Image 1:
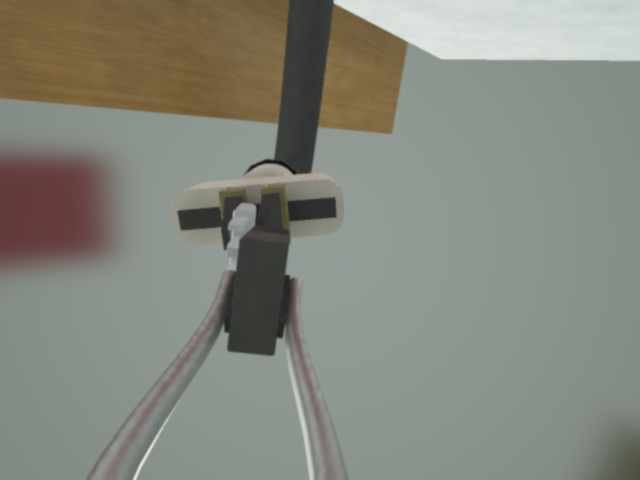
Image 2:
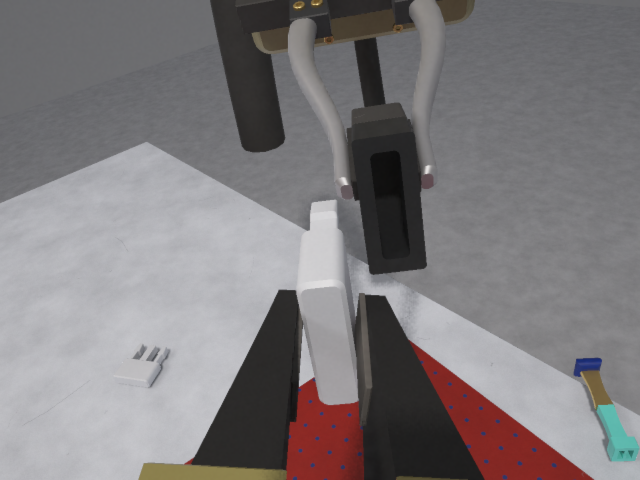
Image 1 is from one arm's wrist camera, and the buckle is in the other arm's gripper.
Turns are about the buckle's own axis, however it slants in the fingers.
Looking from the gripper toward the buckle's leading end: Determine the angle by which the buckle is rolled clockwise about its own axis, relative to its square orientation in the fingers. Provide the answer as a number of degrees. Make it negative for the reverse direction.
-12.0
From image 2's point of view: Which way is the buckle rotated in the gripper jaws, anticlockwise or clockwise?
Anticlockwise
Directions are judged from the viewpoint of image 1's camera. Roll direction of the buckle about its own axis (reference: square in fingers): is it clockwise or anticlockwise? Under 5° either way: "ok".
Clockwise
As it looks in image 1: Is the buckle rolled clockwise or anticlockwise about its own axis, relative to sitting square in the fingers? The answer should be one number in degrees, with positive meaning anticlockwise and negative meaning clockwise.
-12.0
